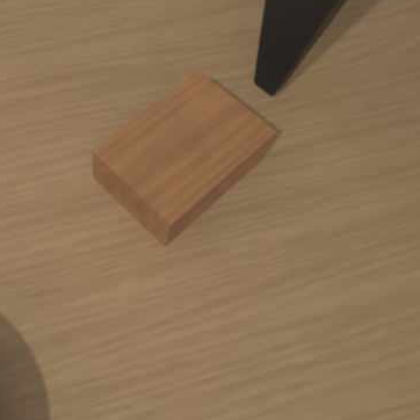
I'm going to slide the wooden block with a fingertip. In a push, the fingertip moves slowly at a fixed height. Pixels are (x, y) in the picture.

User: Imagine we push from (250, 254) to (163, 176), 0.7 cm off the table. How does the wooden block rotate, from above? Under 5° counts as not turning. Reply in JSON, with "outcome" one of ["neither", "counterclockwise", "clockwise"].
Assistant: {"outcome": "clockwise"}
